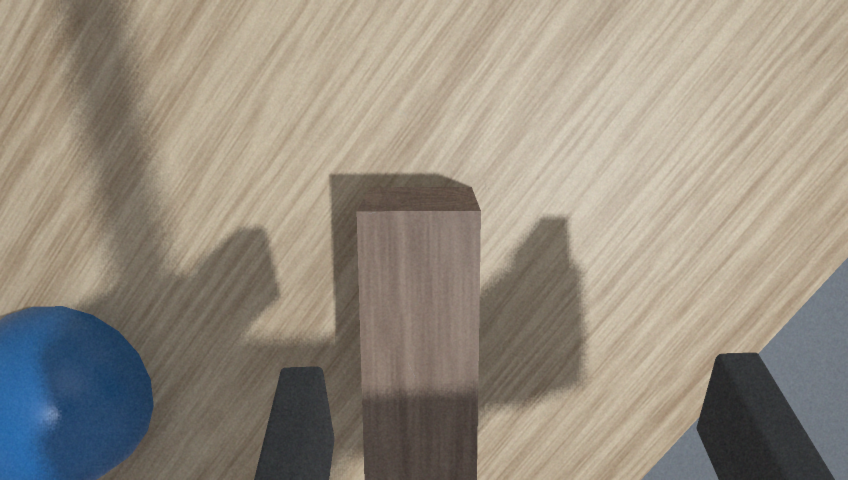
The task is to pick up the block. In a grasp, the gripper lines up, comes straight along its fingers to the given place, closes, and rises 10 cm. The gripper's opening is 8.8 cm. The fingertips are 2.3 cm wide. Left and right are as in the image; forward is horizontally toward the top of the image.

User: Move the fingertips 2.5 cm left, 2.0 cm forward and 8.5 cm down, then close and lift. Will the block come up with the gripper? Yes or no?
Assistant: Yes

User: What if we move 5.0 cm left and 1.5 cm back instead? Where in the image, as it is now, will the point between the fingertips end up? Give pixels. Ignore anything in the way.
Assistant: (306, 454)
